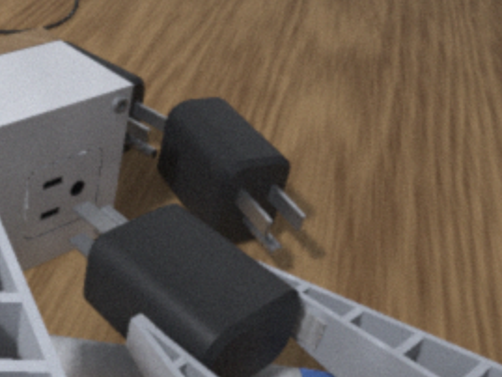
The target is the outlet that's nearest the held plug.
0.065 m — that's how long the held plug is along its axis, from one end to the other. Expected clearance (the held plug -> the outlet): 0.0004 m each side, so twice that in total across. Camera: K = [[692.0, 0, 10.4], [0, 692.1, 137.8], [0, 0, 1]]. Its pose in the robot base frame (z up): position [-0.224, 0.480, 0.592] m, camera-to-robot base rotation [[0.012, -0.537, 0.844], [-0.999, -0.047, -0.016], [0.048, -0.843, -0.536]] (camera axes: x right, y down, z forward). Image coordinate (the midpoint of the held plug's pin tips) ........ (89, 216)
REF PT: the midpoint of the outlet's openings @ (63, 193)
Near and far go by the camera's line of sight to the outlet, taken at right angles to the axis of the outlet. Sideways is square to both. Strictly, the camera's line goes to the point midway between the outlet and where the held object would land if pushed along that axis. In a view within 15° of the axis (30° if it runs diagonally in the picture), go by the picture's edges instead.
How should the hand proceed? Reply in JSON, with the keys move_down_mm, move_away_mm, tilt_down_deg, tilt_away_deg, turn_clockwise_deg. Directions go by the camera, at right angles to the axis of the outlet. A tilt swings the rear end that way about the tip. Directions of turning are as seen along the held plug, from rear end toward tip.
{"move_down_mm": 0.0, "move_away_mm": 0.3, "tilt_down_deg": 0, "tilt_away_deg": 0, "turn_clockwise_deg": 0}
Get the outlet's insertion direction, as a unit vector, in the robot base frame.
[0.82, 0.57, 0.00]
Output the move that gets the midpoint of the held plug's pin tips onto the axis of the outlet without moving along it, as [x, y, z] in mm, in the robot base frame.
[0.1, -0.2, -0.2]
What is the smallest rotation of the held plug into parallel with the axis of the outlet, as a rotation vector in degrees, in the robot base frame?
[0, 0, 0]
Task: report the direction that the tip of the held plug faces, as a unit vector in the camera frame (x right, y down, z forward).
[-0.56, -0.46, 0.68]
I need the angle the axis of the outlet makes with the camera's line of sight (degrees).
53
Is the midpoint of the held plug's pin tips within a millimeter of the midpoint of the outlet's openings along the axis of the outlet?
no
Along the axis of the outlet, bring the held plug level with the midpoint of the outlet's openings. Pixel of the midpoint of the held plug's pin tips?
(63, 193)
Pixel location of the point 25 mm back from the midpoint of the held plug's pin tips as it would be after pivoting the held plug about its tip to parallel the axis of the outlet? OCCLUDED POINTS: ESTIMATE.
(144, 262)
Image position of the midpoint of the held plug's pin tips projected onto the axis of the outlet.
(90, 216)
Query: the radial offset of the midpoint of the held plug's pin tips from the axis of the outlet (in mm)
0.3
